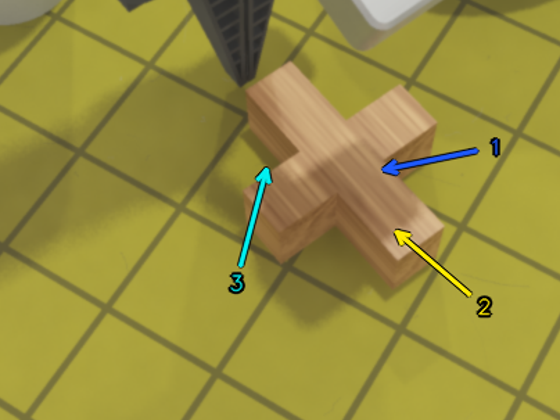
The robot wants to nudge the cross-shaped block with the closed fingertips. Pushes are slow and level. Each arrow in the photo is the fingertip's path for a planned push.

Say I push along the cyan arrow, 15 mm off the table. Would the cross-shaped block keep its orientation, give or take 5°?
No.

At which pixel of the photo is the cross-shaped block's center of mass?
(340, 173)

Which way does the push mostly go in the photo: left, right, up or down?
up
